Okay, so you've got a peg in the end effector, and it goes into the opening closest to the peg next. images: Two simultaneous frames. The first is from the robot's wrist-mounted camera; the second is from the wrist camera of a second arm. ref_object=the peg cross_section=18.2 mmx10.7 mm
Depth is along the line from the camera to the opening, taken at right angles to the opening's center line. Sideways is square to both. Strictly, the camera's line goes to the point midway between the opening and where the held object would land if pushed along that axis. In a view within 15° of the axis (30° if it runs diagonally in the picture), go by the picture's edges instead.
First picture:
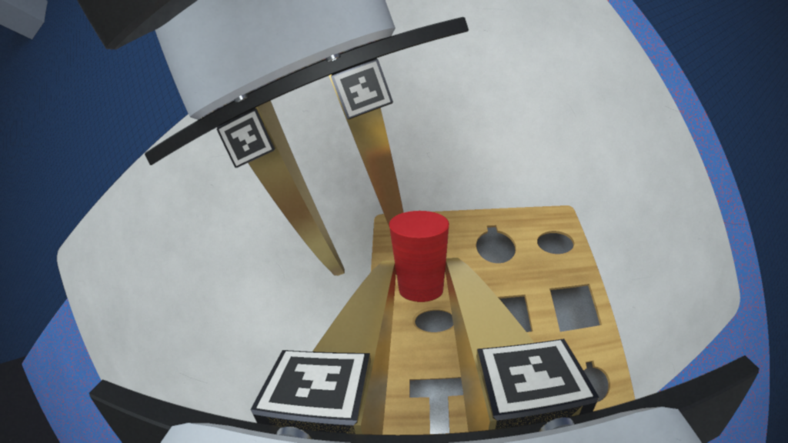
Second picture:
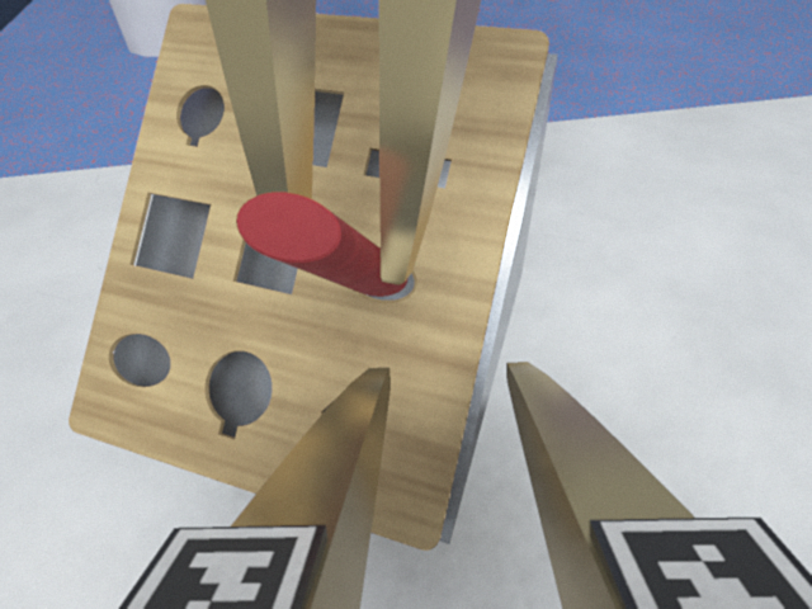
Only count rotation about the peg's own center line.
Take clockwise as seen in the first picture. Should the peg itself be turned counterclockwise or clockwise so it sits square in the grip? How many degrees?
counterclockwise, 3°
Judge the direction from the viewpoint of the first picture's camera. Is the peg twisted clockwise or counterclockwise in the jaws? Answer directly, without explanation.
clockwise
